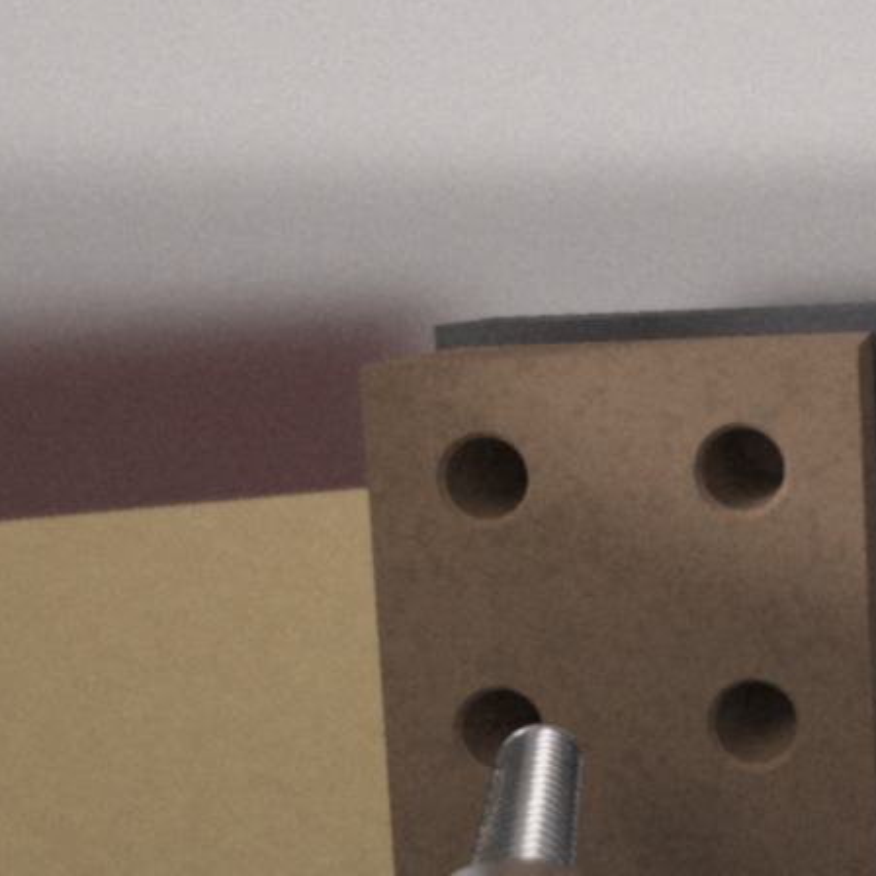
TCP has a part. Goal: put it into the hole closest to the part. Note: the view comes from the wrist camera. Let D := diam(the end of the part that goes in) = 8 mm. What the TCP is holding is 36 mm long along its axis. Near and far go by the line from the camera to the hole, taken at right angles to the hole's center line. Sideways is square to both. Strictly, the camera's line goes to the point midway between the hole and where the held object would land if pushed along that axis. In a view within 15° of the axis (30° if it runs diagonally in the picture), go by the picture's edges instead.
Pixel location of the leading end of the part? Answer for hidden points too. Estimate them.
(538,762)

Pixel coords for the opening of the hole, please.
(500,732)

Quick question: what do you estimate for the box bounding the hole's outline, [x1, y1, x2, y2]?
[458, 692, 541, 773]

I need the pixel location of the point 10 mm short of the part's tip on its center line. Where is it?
(529,818)

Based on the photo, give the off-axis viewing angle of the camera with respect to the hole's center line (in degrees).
32.6

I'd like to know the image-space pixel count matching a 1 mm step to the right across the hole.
9.5

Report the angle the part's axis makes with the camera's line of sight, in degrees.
25.7

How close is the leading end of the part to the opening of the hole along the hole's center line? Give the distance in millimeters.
11.0 mm

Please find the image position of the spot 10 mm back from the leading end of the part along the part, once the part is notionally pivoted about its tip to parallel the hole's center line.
(493,819)

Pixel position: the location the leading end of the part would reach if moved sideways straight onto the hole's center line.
(450,785)

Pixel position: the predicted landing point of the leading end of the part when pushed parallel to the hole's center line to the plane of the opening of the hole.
(579,712)

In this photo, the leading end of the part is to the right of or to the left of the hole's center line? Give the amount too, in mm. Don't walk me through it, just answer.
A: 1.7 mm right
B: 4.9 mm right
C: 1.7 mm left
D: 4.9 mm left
B

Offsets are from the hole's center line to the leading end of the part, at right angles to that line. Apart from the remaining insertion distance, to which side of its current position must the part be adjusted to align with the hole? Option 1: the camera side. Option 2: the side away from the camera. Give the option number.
2
